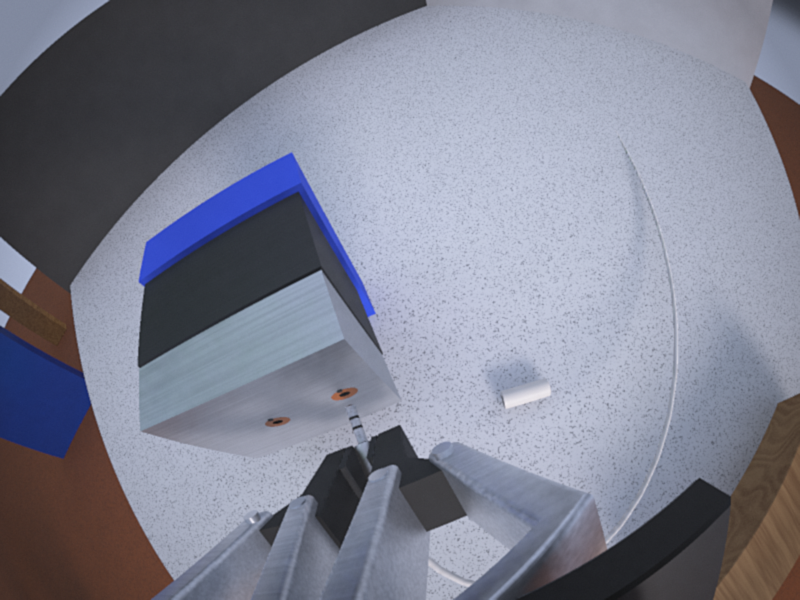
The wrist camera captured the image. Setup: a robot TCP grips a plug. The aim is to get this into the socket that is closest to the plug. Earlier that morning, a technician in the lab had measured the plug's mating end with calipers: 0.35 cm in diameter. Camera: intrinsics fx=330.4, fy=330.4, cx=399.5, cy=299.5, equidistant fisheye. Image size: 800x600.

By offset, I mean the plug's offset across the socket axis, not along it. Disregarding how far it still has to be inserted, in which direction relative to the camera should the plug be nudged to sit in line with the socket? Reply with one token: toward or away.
toward
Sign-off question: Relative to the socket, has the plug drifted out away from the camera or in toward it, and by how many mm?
Out away from the camera, 2 mm
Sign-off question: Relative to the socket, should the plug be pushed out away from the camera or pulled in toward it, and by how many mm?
In toward the camera, 2 mm
